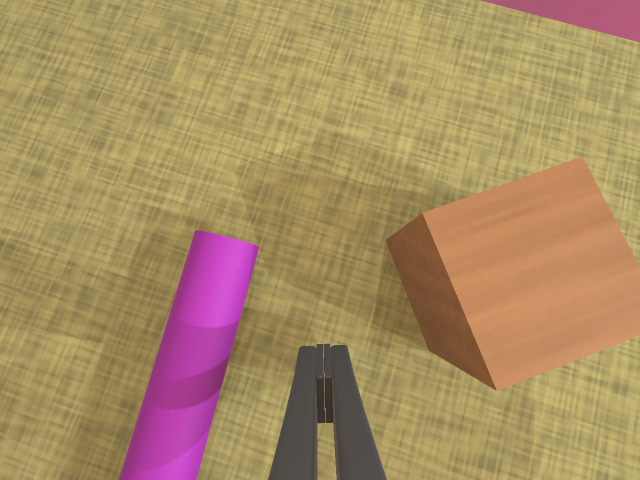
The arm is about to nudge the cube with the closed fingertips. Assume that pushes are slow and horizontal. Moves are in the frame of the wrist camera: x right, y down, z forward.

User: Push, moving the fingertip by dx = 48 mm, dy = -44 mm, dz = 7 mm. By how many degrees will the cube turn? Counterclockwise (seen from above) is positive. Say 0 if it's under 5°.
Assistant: -17

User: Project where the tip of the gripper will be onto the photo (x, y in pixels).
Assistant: [439, 249]
